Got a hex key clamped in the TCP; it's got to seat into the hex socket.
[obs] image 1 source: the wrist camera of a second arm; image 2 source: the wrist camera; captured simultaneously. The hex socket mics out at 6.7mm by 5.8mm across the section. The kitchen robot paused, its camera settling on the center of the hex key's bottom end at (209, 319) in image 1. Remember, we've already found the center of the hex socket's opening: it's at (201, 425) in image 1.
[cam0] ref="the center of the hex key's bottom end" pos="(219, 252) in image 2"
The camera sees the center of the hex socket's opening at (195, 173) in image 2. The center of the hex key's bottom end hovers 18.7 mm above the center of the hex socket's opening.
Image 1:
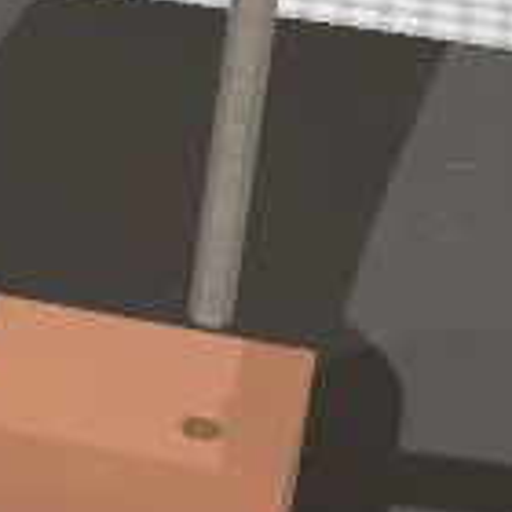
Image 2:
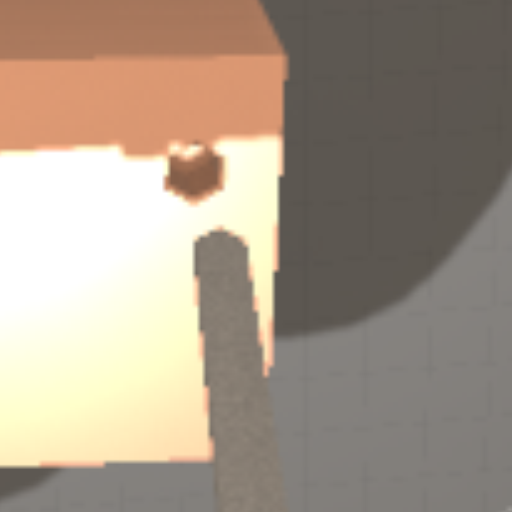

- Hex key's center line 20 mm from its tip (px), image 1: (227, 192)
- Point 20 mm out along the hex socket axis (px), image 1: (215, 312)
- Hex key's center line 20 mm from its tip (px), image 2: (231, 343)
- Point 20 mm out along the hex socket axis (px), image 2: (221, 251)
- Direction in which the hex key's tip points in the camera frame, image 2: [0.00, -0.40, 0.92]
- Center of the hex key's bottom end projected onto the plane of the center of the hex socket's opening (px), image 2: (195, 179)
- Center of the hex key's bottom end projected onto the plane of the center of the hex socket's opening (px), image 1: (196, 425)
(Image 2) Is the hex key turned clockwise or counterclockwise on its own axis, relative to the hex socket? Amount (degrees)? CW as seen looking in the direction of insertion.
Counterclockwise, 1°
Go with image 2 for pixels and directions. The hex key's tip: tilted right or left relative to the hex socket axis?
Right
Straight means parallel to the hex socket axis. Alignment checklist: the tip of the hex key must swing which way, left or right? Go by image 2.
left
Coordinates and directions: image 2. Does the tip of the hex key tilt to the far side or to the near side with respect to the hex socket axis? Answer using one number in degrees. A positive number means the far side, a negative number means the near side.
2
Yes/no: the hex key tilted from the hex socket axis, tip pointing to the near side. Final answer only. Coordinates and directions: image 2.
No
